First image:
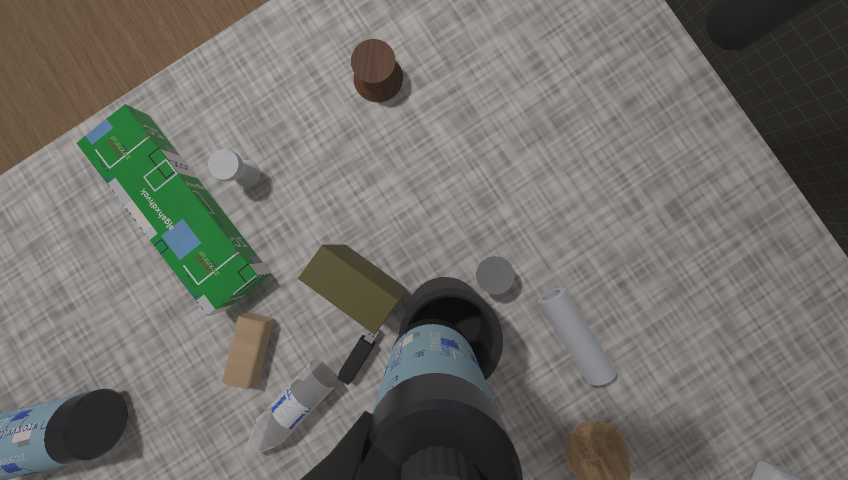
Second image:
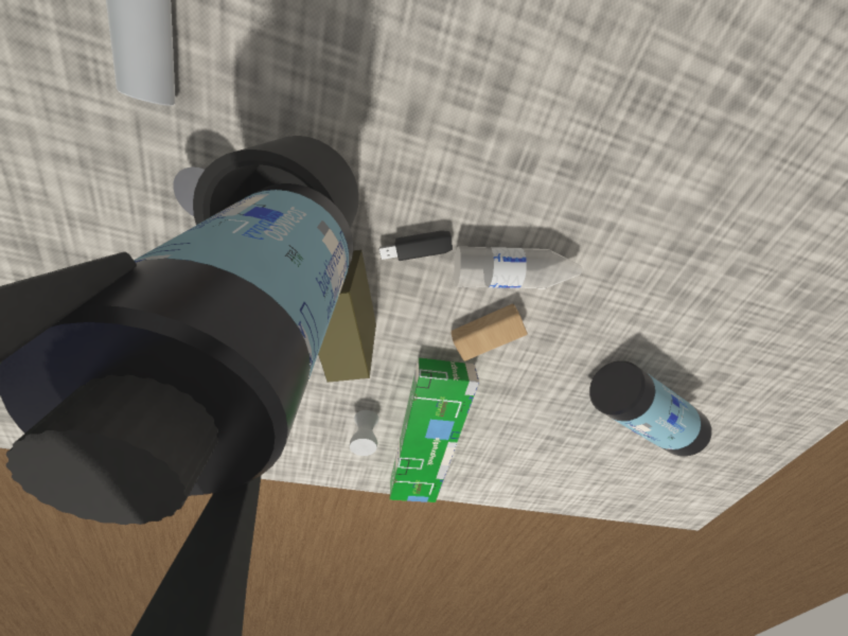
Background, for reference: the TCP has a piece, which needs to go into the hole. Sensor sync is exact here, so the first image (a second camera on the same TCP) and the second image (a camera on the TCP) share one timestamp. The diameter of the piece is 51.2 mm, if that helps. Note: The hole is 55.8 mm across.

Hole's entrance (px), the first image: (450, 340)
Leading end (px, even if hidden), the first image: (431, 358)
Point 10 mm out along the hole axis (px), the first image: (451, 344)
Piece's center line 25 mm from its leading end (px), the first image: (432, 374)
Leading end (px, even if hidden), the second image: (298, 240)
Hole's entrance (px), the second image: (270, 228)
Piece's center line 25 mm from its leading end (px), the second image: (282, 260)
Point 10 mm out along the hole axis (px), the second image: (262, 234)
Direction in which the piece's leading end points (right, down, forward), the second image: [-0.05, -0.52, 0.85]
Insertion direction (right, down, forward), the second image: [-0.05, -0.53, 0.85]
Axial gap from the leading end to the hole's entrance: 8 mm
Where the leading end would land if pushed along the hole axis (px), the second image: (302, 234)
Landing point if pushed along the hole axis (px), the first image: (431, 354)
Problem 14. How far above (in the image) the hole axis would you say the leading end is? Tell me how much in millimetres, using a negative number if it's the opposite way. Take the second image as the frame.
-3
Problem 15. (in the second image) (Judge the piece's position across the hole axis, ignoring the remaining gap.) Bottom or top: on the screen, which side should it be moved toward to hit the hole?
top
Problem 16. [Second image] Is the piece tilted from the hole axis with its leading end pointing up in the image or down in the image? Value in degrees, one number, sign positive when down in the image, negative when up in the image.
1
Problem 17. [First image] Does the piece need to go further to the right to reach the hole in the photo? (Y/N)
Y
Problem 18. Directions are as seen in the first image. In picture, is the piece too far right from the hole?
No
